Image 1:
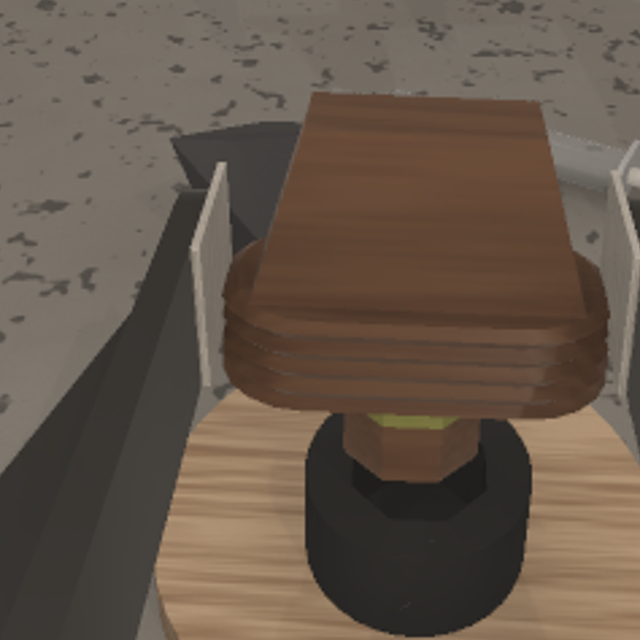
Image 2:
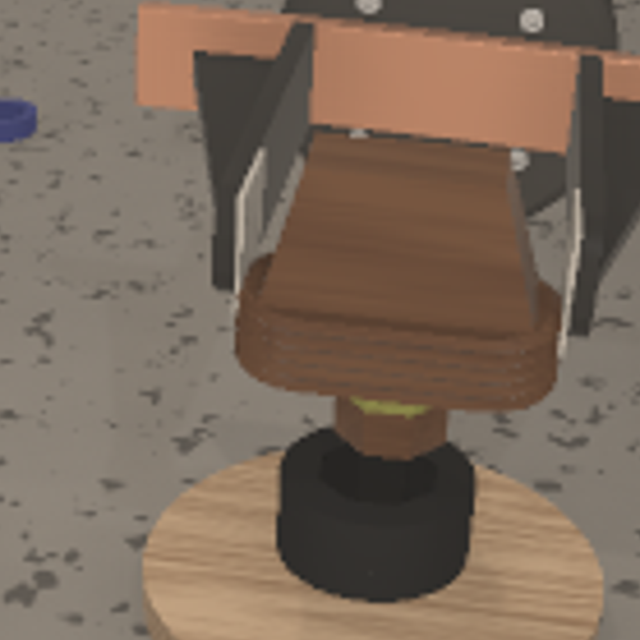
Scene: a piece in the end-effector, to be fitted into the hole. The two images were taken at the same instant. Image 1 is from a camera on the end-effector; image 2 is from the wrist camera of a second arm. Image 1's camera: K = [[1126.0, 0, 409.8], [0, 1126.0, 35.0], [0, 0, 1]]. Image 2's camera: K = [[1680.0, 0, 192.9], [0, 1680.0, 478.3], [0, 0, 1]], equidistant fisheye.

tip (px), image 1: (410, 437)
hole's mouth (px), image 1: (419, 465)
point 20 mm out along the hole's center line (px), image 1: (424, 363)
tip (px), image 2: (391, 425)
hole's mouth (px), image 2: (378, 471)
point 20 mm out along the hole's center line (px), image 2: (386, 370)
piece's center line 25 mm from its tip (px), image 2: (400, 302)
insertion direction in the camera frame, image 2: [-0.01, 0.85, 0.53]
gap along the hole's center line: 8.1 mm
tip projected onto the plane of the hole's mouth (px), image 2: (388, 465)
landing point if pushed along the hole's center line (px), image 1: (408, 477)
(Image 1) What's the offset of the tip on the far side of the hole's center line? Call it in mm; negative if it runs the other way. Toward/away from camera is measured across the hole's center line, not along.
-2.5
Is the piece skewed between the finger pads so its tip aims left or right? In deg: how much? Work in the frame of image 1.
1° left
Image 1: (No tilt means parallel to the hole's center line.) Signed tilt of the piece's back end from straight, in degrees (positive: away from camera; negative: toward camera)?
+6°
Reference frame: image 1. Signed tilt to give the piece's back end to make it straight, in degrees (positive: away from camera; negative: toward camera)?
-6°
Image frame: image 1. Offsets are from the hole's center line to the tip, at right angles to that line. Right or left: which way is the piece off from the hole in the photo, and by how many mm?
Left, 1.5 mm
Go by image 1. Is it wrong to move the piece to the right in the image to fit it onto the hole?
No
